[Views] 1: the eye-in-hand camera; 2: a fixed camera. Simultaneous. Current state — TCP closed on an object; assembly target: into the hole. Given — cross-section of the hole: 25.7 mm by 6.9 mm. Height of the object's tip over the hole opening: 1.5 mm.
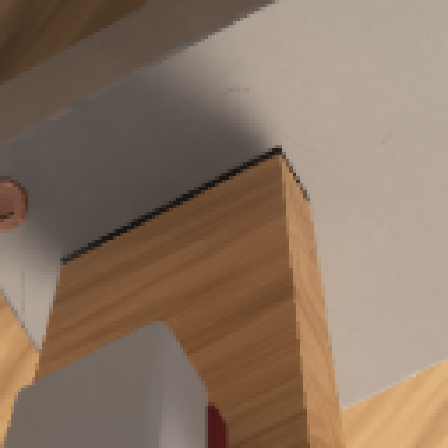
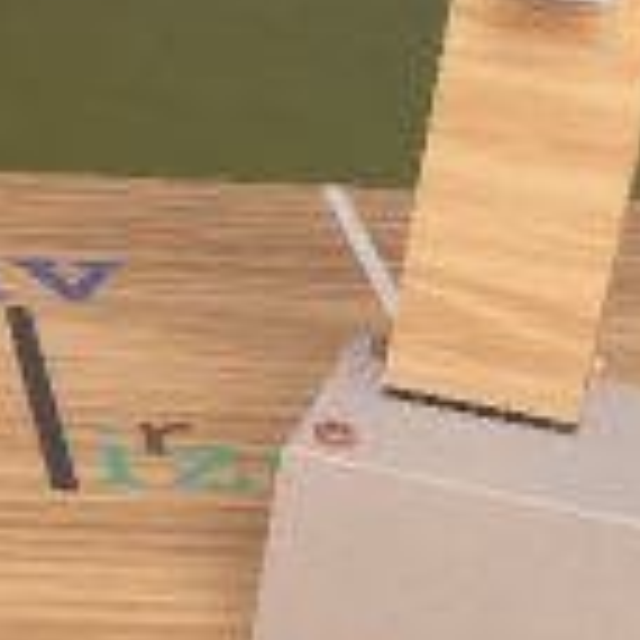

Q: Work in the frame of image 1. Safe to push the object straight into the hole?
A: Yes. It's lined up and straight, so guide it straight in.
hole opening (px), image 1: [184, 231]
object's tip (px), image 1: [185, 236]
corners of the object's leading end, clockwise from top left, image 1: [61, 265], [280, 151], [310, 206], [93, 317]
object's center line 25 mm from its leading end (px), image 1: [179, 329]
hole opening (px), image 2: [480, 405]
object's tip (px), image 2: [483, 396]
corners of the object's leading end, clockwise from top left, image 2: [392, 367], [584, 406], [576, 425], [382, 385]
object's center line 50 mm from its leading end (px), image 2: [556, 30]
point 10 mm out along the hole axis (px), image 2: [494, 336]
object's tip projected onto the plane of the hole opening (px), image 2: [481, 406]
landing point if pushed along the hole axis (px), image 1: [185, 231]

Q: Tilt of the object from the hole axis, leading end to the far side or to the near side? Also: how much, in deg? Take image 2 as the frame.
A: 0°
